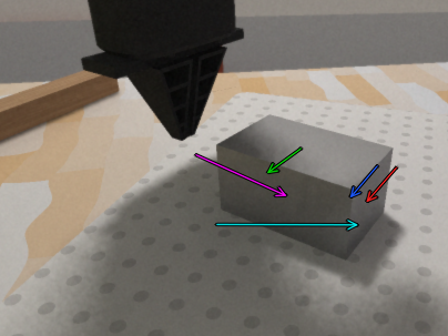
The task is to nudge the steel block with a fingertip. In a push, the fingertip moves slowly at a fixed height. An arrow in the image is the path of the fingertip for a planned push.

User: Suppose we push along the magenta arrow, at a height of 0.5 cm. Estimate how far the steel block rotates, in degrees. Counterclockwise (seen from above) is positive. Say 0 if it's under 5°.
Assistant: 0

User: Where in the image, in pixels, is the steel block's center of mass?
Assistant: [303, 179]

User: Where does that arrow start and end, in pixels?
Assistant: From [196, 155] to [285, 195]
